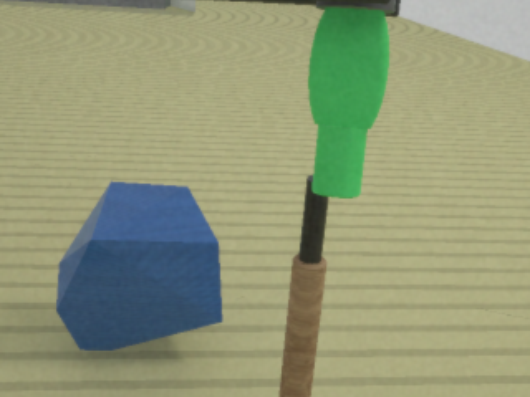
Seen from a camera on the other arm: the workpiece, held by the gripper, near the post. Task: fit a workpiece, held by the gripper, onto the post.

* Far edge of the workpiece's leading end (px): (336, 188)
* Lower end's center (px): (335, 193)
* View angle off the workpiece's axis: 78.8°
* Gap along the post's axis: 0.9 mm
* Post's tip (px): (318, 178)

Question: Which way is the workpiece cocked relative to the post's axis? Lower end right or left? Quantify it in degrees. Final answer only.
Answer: 0.9° right

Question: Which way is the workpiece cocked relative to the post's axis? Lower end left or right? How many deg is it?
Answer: 0.9° right

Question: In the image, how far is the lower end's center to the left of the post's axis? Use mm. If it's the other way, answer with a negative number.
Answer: -3.9
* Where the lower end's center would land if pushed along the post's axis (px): (335, 197)

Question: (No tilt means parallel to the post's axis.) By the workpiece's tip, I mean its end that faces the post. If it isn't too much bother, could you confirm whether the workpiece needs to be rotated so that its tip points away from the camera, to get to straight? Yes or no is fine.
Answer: Yes

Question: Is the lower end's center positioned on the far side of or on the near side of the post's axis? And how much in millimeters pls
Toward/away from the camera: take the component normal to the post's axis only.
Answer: 10.0 mm to the near side

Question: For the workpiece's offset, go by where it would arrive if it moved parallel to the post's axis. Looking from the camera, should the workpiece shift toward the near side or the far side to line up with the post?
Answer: Far side
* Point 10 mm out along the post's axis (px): (323, 135)
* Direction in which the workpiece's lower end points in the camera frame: [-0.08, 0.98, 0.18]
